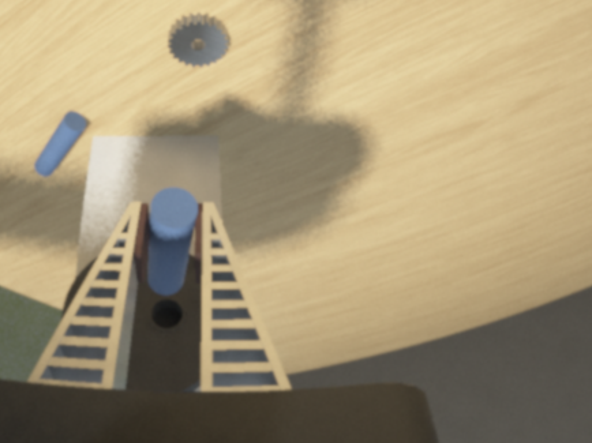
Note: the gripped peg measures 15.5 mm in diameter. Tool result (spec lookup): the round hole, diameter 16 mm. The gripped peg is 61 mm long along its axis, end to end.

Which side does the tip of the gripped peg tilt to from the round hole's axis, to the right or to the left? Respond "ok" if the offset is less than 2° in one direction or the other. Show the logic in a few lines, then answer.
Tip at (165,278)
50 mm back along its center line: (172,223)
If it were straight, that would be at (158,222)
The difference has a component of 13.3 px to the right
At about 2.9 px/mm, that's 13.3 / 2.9 = 4.6 mm
Its tail end leans asin(4.6 / 50) = 5° that way, so its tip points to the left
Final answer: left
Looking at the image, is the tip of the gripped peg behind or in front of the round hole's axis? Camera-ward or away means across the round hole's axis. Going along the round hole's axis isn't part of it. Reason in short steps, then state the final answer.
Tip at (165,278), round hole at (166,313)
Gap along the axis ≈ 41.0 mm
Pushed straight in, it lands at (169,309)
Its miss has a component of 4.1 px away from the viewer
Scale that way ≈ 1.85 px/mm
Offset = 4.1 / 1.85 = 2.2 mm
Final answer: behind
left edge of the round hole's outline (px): (151,315)
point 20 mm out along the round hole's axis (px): (165,300)
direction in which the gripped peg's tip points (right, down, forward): [-0.12, 0.58, 0.80]
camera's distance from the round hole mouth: 25.4 cm
